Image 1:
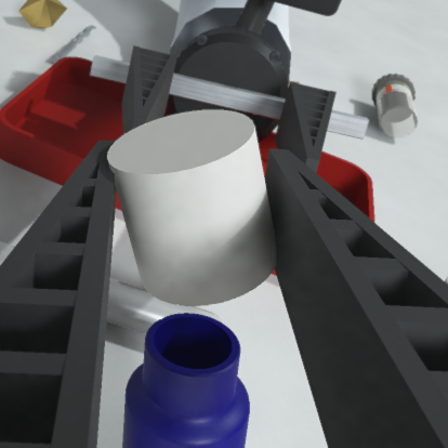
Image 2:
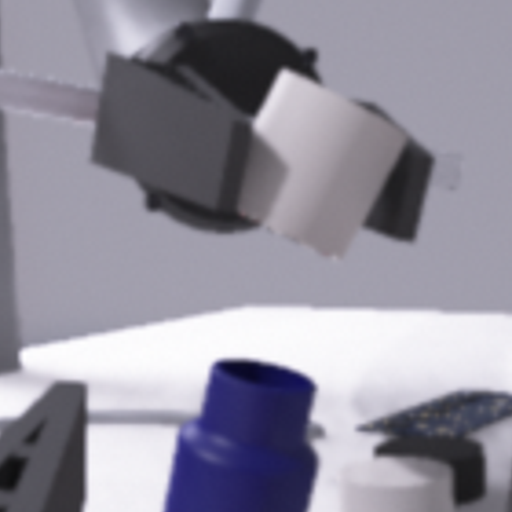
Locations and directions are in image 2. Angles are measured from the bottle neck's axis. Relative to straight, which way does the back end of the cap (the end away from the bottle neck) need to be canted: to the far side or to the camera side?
Camera side
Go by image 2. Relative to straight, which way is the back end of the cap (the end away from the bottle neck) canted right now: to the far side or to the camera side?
Far side
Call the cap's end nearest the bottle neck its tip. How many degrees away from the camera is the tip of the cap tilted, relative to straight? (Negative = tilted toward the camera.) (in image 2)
-4°
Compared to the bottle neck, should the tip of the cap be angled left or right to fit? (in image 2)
Right.
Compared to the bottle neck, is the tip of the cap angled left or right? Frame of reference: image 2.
Left.
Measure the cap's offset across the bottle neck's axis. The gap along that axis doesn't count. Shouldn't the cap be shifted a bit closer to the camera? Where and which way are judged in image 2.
Yes
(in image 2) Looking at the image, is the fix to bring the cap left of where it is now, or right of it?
The fix is to bring it right.
